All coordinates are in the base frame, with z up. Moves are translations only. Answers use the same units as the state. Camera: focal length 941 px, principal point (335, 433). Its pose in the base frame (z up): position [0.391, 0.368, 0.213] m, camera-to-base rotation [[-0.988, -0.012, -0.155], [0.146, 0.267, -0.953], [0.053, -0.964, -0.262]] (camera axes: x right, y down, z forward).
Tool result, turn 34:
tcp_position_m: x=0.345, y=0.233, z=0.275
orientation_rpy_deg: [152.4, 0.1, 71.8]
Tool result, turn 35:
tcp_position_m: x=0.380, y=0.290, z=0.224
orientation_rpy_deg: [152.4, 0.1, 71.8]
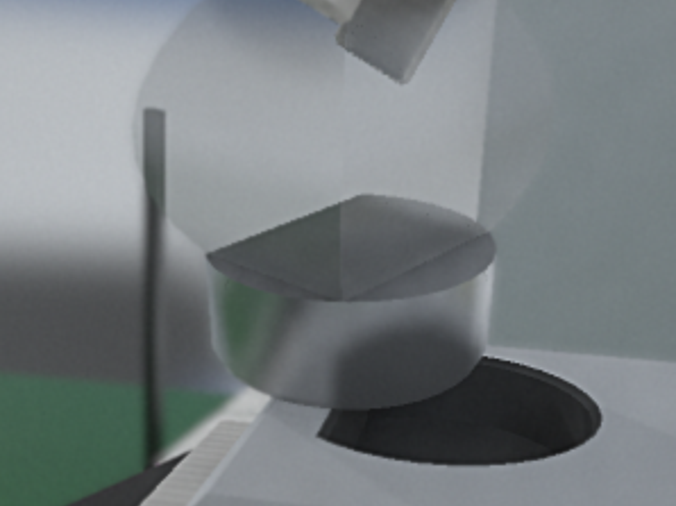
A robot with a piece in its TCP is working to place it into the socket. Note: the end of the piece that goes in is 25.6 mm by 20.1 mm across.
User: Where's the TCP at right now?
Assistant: x=0.380, y=0.290, z=0.224
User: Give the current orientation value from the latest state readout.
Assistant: [152.4, 0.1, 71.8]
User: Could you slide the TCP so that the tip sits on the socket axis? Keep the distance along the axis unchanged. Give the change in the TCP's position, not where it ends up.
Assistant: x=-0.006, y=0.009, z=-0.001
